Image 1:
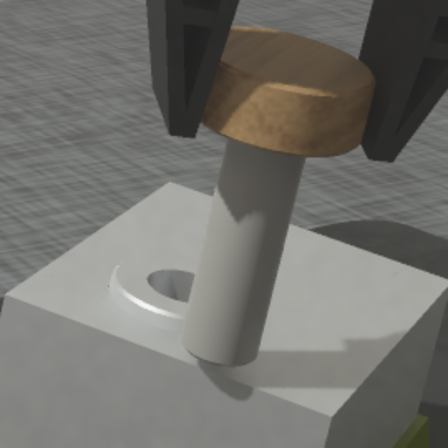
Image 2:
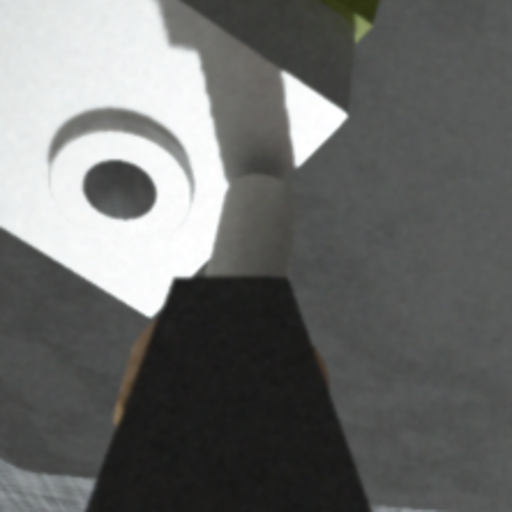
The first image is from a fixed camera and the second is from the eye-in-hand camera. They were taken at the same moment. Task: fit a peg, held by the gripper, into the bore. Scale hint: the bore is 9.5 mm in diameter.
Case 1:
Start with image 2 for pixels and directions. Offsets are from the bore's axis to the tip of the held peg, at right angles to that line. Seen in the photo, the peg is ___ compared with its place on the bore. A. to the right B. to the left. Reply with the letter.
A
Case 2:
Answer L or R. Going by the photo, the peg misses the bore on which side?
R
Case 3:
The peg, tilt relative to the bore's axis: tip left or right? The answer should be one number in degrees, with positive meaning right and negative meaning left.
0
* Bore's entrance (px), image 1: x=184, y=286
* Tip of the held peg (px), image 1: x=217, y=350
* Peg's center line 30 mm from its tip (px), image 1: x=274, y=114
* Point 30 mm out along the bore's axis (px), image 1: x=237, y=61
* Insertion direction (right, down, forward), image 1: [-0.23, 0.94, 0.26]
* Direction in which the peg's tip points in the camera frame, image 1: [-0.23, 0.94, 0.26]
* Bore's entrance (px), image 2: x=119, y=190
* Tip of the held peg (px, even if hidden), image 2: x=261, y=202
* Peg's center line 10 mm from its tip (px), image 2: x=251, y=255
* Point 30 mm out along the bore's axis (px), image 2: x=59, y=366
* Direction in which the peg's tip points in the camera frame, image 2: [0.12, -0.54, 0.83]
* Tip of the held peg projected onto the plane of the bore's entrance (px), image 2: x=261, y=201
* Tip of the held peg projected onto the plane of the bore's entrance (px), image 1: x=217, y=351
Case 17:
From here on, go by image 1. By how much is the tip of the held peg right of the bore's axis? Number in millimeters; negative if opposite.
+6
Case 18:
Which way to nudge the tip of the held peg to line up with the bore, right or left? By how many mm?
Left, 6 mm
